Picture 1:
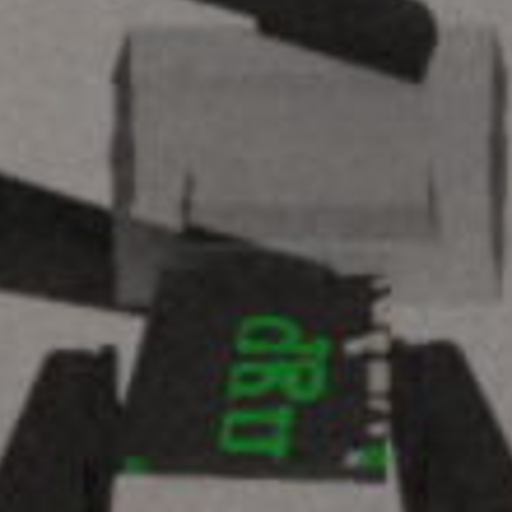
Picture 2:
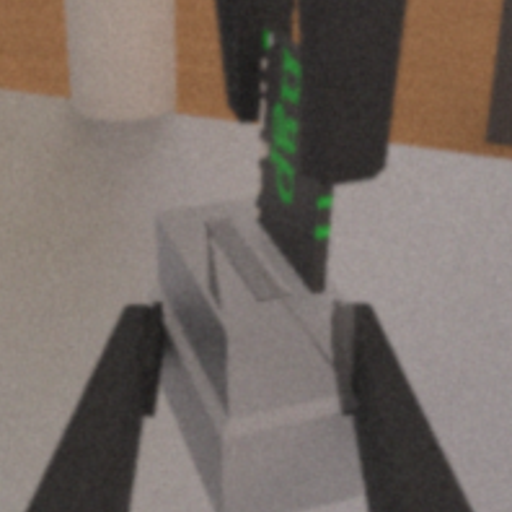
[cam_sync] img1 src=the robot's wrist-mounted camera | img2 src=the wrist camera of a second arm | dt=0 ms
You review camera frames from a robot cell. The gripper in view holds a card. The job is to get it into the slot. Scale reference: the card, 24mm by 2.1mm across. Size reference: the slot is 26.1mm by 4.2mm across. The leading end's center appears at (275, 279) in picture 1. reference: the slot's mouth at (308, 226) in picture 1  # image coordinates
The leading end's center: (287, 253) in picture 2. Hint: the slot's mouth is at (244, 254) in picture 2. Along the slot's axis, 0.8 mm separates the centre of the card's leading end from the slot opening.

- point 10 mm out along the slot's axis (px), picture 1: (307, 272)
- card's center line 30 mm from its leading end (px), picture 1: (248, 456)
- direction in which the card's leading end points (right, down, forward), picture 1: [0.08, -0.37, 0.93]
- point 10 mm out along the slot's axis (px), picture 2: (243, 194)
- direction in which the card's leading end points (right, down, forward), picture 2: [-0.05, 0.92, 0.38]
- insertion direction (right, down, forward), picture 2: [0.00, 0.94, 0.35]
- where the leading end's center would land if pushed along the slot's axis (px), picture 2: (287, 258)
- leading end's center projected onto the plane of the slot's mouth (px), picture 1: (275, 276)
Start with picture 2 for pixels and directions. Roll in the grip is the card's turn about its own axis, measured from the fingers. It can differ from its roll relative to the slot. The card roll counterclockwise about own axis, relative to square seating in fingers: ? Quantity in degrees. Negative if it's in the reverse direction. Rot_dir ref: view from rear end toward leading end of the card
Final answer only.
0
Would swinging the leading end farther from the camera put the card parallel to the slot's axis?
no
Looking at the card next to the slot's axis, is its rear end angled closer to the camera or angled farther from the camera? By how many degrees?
closer, 2°
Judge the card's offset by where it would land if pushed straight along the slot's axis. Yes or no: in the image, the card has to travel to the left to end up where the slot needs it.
Yes
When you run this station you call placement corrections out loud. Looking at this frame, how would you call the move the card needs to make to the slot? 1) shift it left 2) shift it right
1
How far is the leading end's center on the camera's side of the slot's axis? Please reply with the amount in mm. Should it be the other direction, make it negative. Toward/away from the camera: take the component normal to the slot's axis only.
1.3
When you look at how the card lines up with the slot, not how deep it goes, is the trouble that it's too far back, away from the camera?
No
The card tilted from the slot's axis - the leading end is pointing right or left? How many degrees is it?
left, 3°
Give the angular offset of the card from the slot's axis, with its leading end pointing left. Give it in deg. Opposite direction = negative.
3
